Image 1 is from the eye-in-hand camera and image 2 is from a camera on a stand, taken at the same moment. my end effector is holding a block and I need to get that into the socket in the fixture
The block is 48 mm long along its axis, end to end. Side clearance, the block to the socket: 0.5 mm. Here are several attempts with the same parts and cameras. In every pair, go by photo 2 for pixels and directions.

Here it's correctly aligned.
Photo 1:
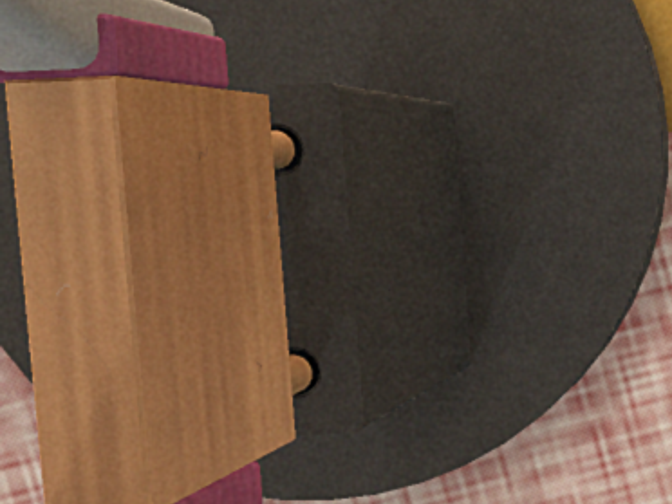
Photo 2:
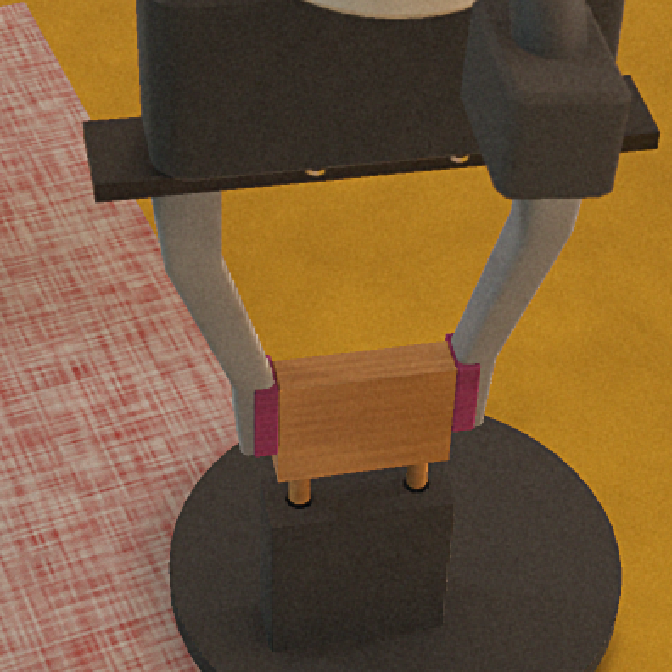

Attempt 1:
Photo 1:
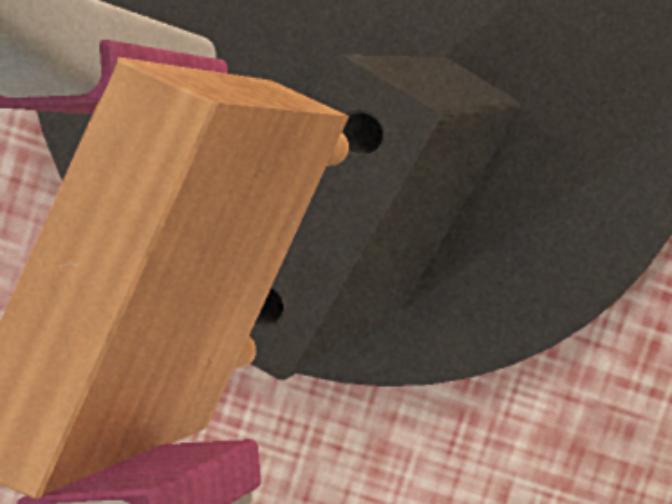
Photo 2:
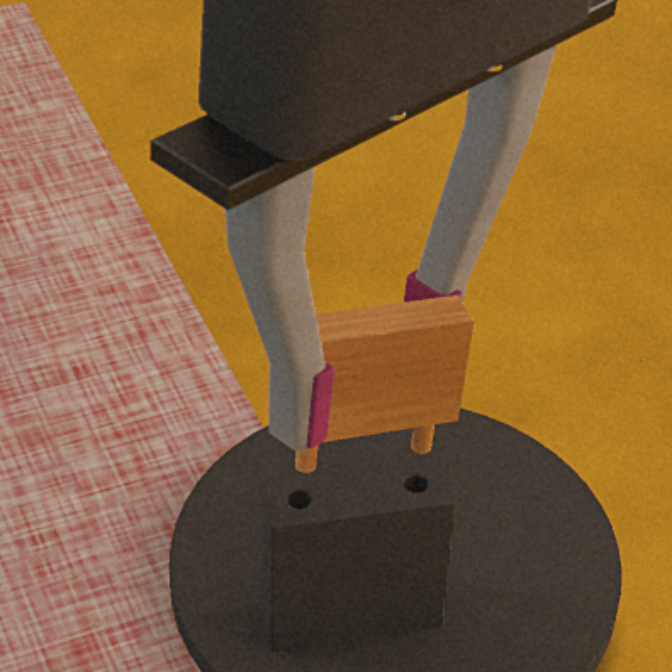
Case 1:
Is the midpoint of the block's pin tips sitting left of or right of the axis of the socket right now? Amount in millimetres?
1.0 mm right
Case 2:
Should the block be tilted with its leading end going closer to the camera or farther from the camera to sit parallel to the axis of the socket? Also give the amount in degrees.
4 deg farther
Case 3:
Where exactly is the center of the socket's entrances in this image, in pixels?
(358, 490)
